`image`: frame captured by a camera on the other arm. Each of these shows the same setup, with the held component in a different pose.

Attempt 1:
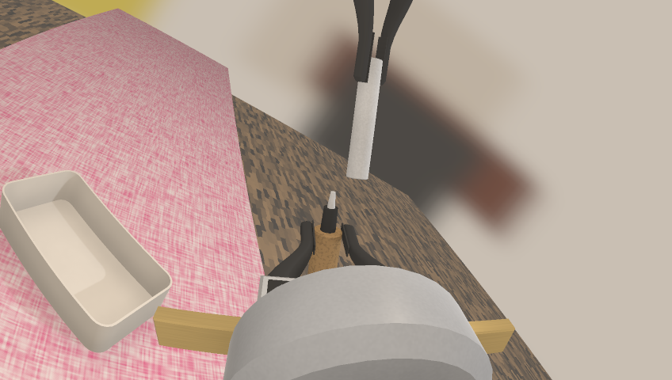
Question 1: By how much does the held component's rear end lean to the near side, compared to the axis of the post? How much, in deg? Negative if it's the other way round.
-10
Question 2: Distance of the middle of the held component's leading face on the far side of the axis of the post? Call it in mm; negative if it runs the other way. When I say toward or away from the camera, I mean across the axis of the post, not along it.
7
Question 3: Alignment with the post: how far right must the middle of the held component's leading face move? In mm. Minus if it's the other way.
-9
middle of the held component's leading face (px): [356, 177]
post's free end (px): [333, 191]

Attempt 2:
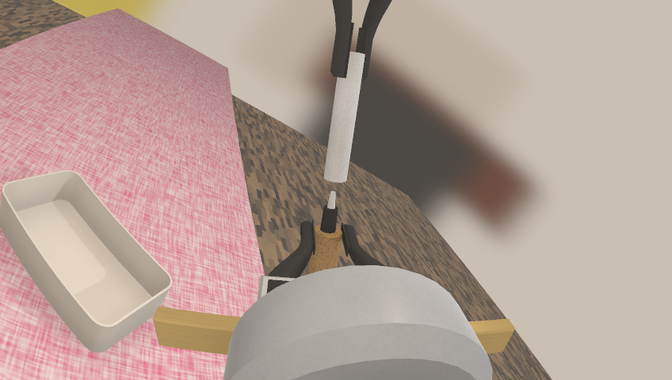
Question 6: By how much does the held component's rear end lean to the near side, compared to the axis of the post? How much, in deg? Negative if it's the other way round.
0
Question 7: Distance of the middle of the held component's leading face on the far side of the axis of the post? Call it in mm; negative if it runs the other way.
0
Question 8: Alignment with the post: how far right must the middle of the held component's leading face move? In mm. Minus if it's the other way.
0
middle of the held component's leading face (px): [335, 179]
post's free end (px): [333, 191]

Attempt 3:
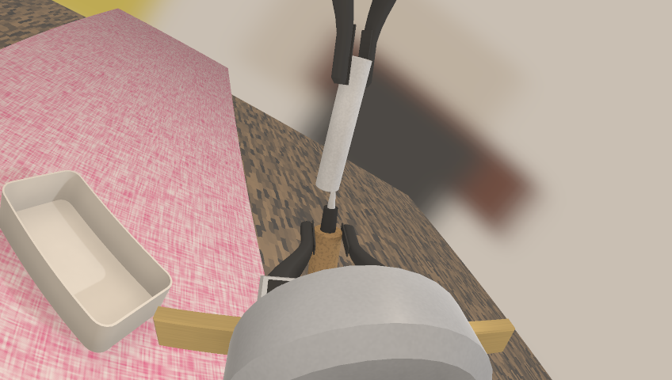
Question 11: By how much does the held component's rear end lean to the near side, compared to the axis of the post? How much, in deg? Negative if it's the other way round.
7
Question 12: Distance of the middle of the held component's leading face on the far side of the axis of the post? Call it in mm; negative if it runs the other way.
-6
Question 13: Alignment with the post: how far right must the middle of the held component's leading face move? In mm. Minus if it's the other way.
3
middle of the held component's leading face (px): [327, 186]
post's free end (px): [333, 191]

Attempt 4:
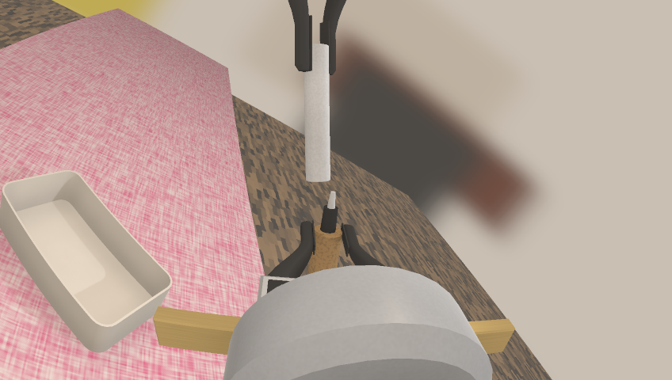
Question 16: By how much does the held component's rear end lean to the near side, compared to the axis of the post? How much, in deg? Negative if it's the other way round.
-8
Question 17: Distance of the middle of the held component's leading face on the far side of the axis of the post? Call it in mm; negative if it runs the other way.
-10
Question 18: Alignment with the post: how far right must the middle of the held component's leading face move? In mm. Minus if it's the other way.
7
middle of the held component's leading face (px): [318, 180]
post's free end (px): [333, 191]

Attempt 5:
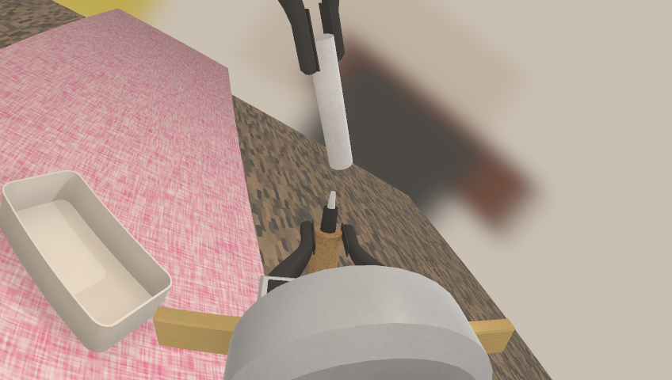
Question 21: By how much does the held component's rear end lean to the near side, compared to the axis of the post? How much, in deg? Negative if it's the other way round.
22
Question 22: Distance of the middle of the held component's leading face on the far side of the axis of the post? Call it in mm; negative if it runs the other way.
-1
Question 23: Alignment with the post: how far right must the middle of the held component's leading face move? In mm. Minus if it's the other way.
-2
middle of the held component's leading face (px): [341, 163]
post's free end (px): [333, 191]

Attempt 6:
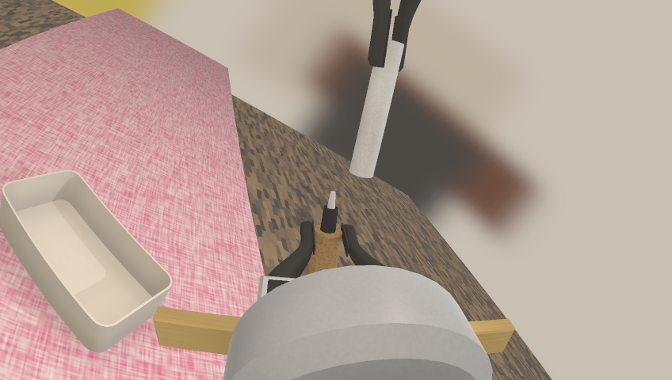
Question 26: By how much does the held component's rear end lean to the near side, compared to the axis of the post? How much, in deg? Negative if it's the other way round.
0
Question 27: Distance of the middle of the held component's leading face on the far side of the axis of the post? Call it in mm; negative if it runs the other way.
-8
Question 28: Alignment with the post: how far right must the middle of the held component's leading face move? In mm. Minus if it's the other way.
-10
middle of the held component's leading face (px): [360, 174]
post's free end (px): [333, 191]

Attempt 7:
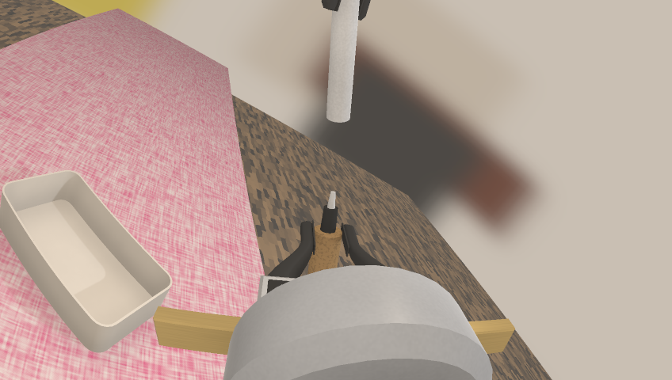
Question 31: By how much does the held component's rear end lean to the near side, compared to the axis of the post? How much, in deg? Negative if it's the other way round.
17
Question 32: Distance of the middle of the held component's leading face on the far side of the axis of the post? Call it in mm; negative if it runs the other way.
2
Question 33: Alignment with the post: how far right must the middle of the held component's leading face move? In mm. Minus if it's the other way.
2
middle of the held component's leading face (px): [338, 118]
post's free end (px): [333, 191]

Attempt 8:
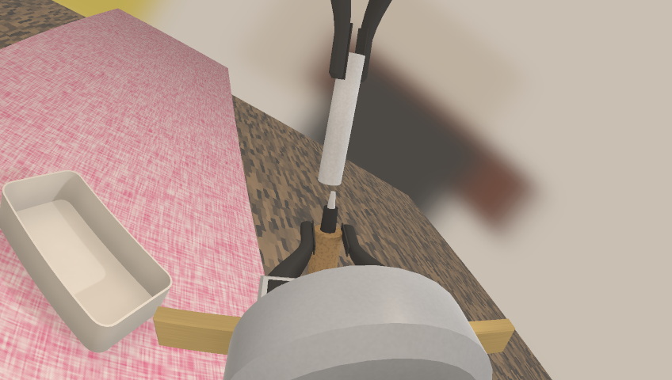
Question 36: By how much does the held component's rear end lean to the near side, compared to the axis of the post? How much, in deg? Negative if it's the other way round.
0
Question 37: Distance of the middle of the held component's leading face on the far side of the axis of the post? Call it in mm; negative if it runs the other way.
-3
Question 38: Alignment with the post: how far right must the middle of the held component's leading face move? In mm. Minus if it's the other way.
2
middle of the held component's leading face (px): [329, 182]
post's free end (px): [333, 191]
